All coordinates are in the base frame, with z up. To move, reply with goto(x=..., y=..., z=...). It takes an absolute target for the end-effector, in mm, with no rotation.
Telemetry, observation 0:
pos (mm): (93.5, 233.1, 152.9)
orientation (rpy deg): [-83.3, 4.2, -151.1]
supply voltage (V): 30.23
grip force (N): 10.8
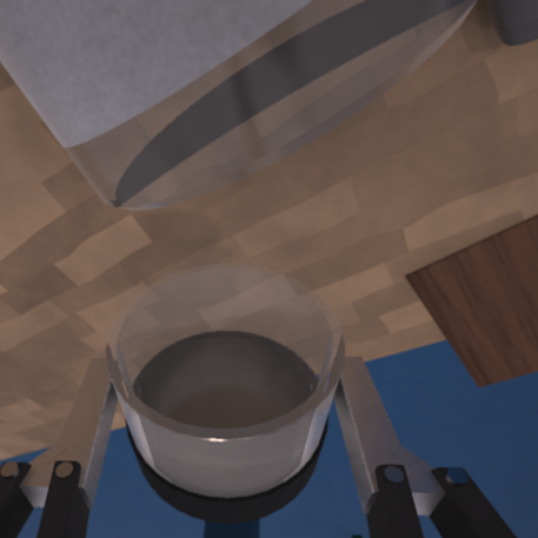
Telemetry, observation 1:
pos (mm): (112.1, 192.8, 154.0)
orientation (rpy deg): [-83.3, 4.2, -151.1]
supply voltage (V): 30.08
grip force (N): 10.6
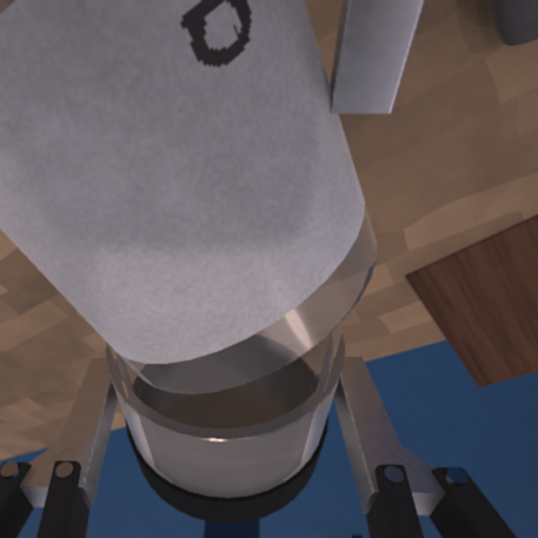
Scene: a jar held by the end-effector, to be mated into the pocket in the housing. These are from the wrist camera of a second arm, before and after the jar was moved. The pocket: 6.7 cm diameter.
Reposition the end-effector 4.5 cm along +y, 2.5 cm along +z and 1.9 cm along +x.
goto(x=131.1, y=237.8, z=179.0)
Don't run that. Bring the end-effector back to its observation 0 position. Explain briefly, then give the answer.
Now at (112.1, 192.8, 154.0)
Move by (-18.6, 40.3, -1.1)
x: 112.1 - 18.6 = 93.5
y: 192.8 + 40.3 = 233.1
z: 154.0 - 1.1 = 152.9
Answer: goto(x=93.5, y=233.1, z=152.9)
